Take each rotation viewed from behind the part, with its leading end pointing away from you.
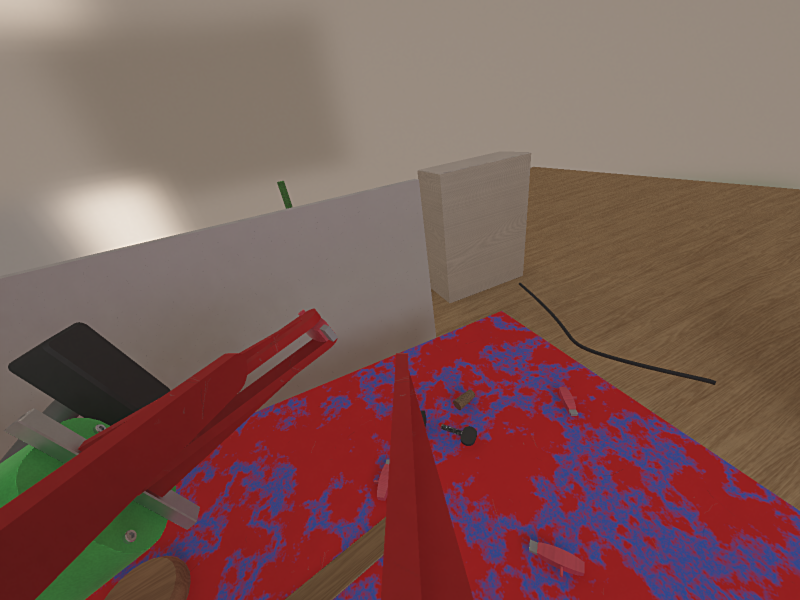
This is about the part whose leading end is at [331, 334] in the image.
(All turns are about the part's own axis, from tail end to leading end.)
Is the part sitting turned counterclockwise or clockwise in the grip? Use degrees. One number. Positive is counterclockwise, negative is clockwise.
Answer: 0
